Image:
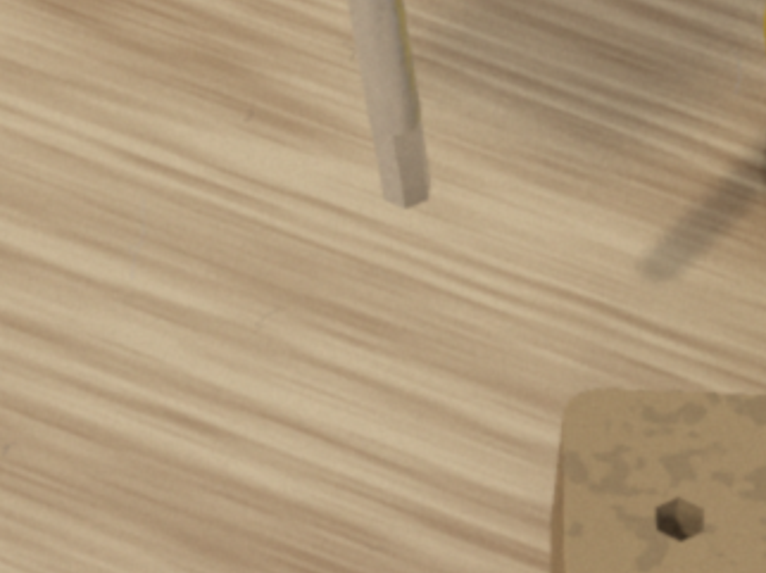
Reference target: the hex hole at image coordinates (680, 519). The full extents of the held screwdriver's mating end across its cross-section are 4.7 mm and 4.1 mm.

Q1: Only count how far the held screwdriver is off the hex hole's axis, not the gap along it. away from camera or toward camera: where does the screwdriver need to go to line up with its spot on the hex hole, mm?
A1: toward camera, 15.7 mm
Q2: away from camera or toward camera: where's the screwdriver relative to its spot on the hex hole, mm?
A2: away from camera, 15.7 mm
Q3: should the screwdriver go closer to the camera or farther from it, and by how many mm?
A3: closer to the camera, 15.7 mm
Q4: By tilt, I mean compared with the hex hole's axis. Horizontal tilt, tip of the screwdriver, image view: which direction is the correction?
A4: Left
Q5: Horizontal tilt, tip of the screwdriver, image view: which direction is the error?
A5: Right
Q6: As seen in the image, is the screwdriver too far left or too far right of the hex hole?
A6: Too far left
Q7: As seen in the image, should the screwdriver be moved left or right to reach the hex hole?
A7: Right
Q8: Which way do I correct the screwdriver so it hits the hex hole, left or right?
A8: right
